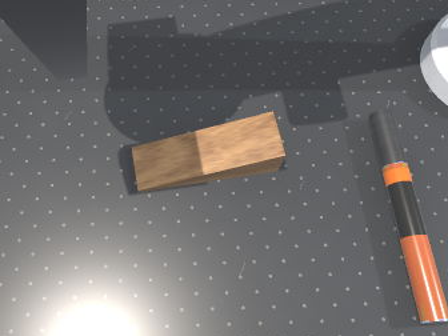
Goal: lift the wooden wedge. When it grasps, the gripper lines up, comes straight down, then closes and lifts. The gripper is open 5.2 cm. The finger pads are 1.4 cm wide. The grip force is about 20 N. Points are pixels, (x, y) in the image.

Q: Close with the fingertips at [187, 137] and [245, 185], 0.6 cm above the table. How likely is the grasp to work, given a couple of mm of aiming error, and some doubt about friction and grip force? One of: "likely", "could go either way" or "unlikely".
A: unlikely
